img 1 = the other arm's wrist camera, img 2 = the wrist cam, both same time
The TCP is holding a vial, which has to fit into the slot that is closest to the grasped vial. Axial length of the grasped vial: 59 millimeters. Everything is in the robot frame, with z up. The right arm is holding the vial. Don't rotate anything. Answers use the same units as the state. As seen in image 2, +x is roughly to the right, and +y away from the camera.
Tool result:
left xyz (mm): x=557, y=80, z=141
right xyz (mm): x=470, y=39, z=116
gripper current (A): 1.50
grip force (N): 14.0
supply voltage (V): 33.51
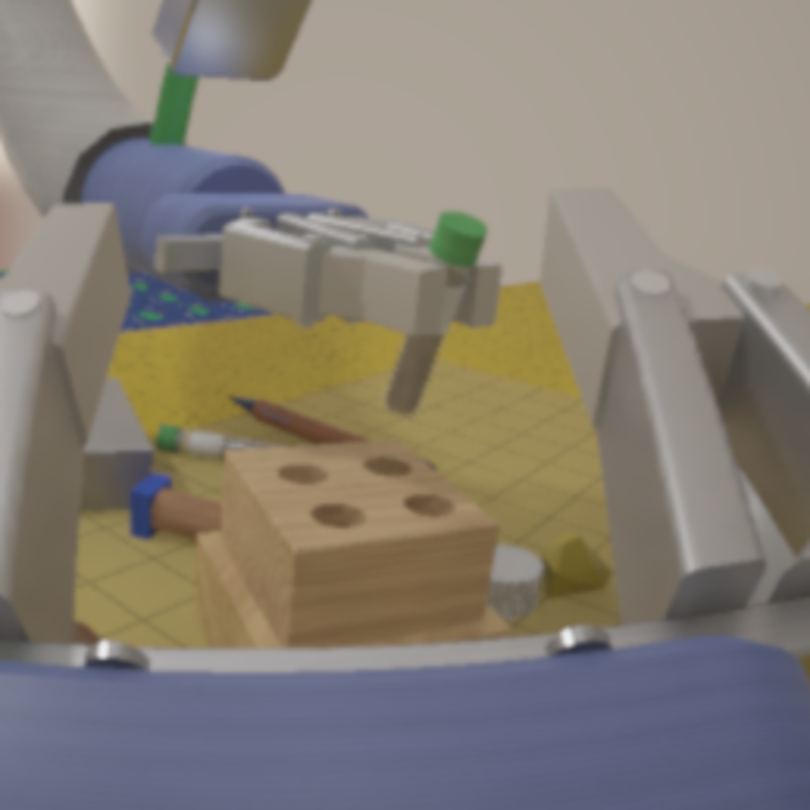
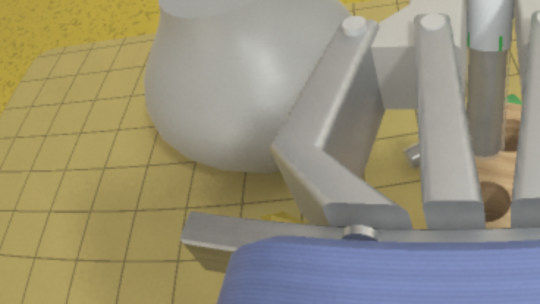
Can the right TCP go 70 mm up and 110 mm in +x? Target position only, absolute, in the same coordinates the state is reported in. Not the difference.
x=580, y=39, z=186
